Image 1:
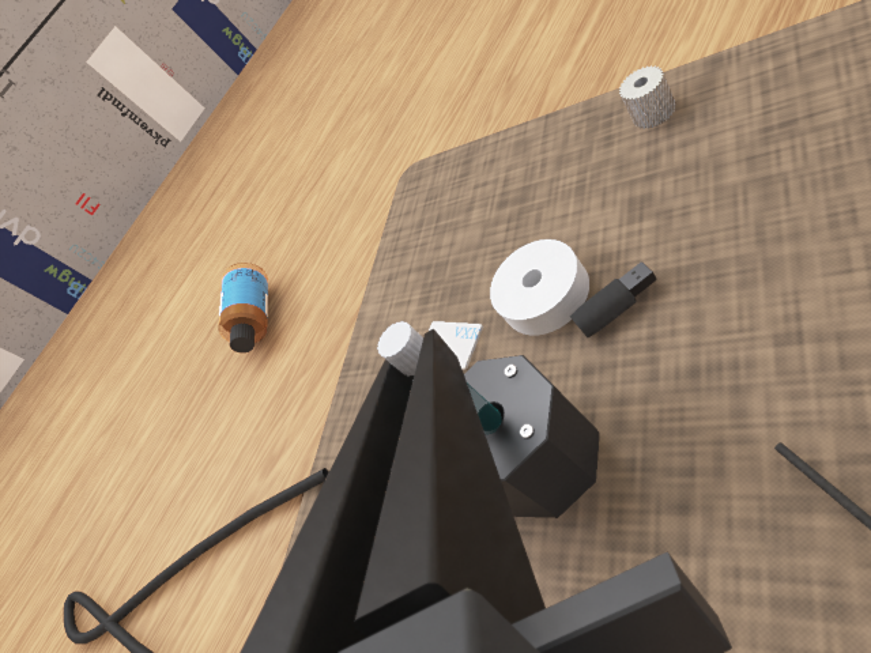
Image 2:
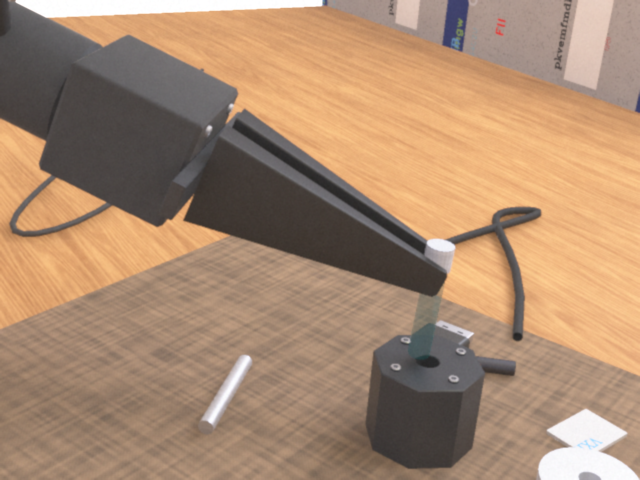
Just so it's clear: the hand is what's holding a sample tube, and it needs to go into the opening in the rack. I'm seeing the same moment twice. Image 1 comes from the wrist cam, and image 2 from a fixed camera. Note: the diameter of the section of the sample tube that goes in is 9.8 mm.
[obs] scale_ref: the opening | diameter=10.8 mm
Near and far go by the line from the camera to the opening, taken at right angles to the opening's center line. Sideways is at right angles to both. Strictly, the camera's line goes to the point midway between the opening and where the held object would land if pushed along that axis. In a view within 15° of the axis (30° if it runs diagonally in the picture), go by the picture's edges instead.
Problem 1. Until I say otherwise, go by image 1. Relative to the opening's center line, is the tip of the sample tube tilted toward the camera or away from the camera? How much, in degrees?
Toward, 3°
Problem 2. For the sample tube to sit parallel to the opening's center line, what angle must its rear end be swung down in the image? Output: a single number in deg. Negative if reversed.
1
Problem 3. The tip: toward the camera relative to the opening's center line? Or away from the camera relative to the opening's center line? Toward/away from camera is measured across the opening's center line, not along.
Toward
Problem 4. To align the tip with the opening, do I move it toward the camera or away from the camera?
Away
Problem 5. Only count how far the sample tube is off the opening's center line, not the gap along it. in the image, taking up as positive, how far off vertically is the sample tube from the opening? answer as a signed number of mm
-1.7 mm
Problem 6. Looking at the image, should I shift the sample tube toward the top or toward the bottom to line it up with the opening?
Shift it toward the top of the image.
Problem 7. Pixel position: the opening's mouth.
(490, 416)
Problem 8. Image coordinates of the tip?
(490, 422)
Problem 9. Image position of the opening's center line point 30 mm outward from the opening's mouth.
(444, 378)
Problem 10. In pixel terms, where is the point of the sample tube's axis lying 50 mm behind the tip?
(403, 347)
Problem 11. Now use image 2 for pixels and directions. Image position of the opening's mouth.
(427, 361)
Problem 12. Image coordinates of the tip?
(418, 354)
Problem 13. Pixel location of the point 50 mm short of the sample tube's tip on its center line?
(438, 255)
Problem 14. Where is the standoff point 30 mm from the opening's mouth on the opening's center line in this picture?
(435, 302)
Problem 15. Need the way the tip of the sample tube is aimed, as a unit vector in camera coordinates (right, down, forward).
[-0.13, 0.90, 0.41]
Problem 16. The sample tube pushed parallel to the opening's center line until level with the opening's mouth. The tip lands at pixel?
(417, 360)
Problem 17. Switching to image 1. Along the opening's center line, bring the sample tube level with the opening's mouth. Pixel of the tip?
(494, 426)
